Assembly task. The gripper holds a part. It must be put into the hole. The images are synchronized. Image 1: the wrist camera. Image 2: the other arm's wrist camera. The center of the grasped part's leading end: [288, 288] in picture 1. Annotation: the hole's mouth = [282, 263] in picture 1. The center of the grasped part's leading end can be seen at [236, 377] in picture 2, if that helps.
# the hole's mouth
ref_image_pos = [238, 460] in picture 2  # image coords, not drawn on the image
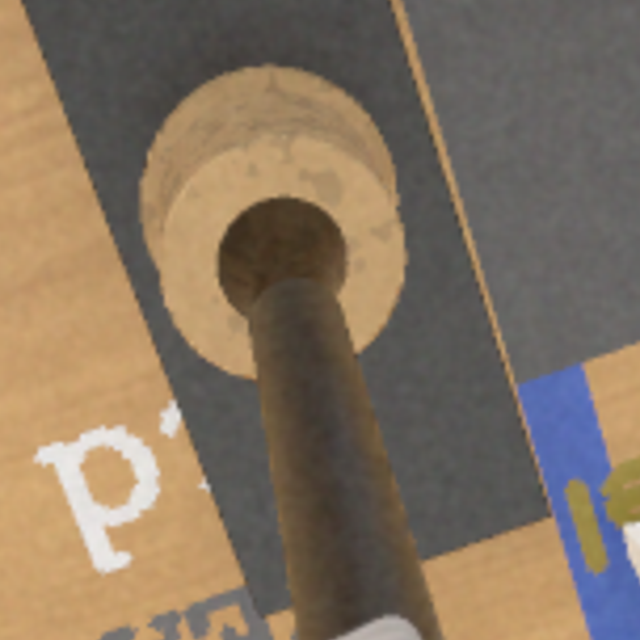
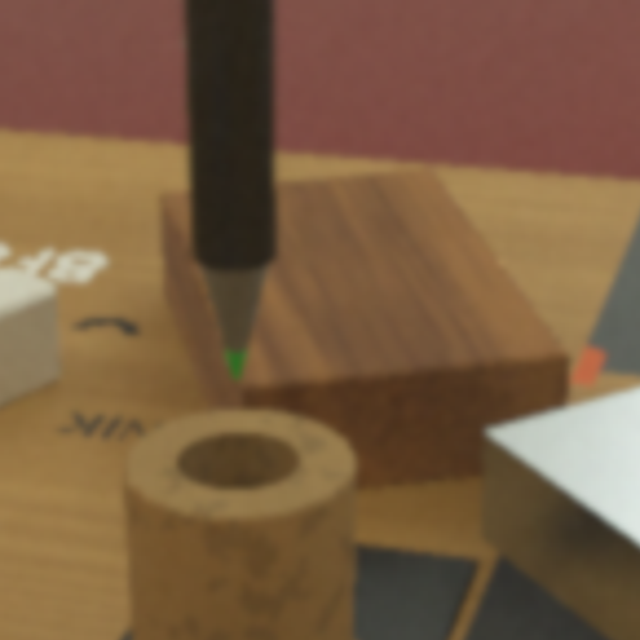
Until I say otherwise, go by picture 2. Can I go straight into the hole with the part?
Yes. It's lined up and straight, so slide it straight in.
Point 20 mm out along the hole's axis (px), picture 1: [293, 310]
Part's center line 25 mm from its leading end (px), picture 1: [303, 353]
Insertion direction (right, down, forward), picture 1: [0.00, -0.46, 0.89]
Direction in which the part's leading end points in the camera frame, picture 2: [0.05, 0.85, 0.52]
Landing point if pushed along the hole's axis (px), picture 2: [238, 460]
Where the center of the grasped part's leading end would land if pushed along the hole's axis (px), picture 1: [282, 263]
